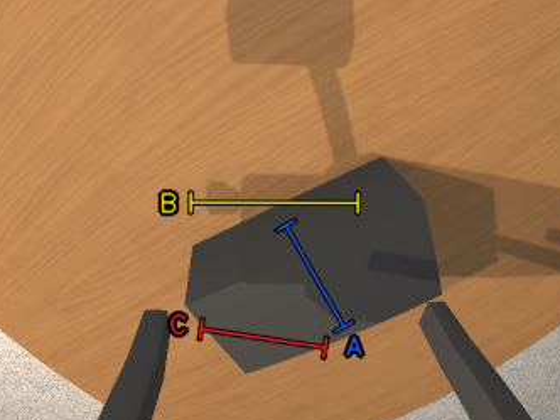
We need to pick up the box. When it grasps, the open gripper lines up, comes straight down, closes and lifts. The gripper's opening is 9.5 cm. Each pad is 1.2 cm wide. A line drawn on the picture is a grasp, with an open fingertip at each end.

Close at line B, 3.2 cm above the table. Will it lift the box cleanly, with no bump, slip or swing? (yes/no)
no
